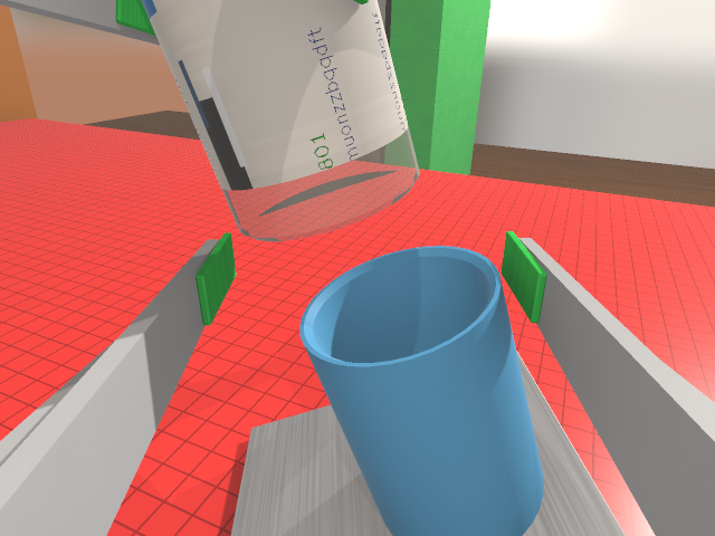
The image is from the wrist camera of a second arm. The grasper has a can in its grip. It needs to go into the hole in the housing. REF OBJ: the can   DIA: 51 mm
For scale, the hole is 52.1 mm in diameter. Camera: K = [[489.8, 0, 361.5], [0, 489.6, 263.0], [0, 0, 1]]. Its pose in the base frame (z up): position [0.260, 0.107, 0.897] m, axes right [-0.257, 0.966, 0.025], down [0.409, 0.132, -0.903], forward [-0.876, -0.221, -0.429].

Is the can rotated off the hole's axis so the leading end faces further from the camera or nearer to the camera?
Nearer
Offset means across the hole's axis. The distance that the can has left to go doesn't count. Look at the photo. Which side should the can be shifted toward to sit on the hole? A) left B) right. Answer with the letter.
B
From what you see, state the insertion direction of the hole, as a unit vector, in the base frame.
[-0.10, 0.31, -0.94]
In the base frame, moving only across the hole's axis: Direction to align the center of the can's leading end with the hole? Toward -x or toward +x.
+x
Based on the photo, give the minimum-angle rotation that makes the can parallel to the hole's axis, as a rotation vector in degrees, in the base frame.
[1, 2, 1]
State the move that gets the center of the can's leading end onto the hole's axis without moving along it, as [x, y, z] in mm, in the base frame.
[4.2, 10.6, 3.0]
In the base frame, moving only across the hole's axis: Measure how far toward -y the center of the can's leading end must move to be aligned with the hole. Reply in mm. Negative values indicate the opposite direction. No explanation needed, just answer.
-11
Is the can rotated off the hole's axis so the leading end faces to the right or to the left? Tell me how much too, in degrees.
2° left
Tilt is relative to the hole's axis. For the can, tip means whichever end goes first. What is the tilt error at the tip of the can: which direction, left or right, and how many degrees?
Left, 2°
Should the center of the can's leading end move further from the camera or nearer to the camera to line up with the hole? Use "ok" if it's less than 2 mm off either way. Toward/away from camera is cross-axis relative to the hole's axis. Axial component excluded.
Nearer
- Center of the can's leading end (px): [330, 202]
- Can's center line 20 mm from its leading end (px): [306, 131]
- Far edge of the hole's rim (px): [381, 260]
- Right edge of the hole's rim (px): [482, 267]
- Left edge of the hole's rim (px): [310, 326]
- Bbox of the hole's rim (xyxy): [310, 250, 487, 357]
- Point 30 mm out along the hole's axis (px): [364, 201]
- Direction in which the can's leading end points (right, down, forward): [0.28, 0.87, 0.40]
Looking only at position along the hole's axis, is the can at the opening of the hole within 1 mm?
No
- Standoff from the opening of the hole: 30 mm
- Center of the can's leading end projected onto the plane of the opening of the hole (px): [363, 293]
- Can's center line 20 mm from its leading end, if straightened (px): [304, 132]
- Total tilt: 2°
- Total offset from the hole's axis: 12 mm
